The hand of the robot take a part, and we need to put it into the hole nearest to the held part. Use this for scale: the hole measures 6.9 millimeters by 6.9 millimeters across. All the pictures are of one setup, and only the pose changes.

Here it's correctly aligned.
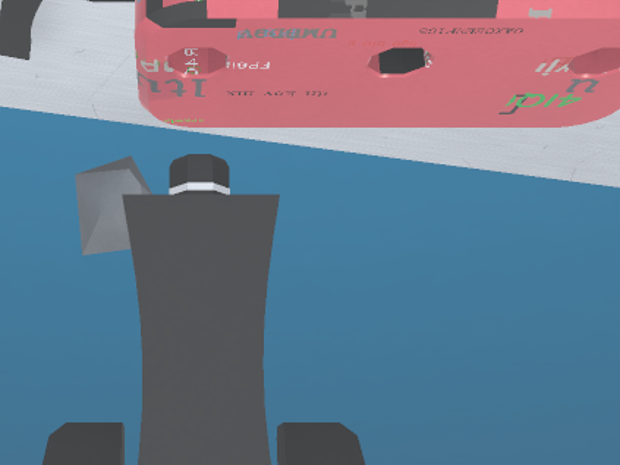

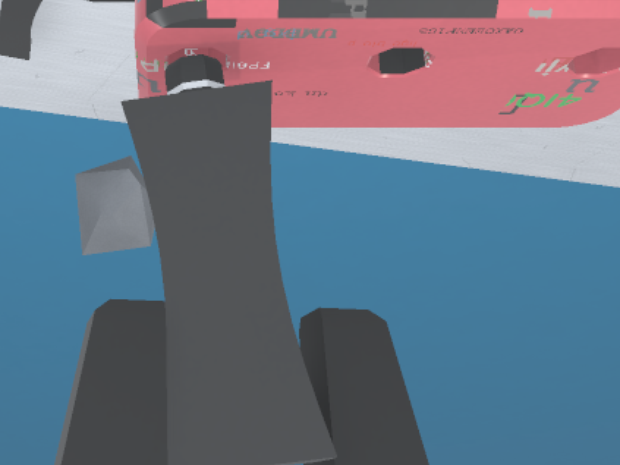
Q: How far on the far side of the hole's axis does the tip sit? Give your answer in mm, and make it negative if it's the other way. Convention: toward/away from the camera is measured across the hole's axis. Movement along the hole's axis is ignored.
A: -1.3

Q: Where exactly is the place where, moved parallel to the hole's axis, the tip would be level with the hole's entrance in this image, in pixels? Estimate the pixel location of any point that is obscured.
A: (192, 57)

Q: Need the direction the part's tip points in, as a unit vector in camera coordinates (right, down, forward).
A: [-0.11, -0.93, 0.36]

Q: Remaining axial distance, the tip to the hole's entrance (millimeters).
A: 1.2 mm

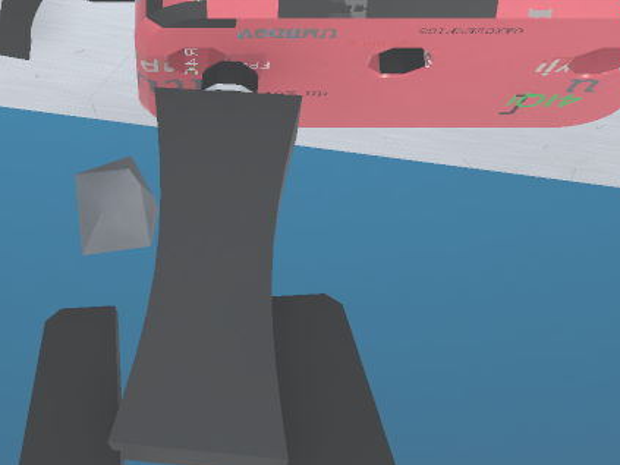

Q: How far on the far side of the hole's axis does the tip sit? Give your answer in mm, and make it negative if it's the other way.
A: +2.1

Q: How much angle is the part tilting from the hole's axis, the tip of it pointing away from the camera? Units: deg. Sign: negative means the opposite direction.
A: +7

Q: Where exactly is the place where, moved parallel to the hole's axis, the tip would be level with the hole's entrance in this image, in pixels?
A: (230, 70)

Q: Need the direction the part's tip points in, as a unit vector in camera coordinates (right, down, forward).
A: [0.10, -0.88, 0.46]

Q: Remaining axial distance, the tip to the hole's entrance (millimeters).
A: 0.6 mm
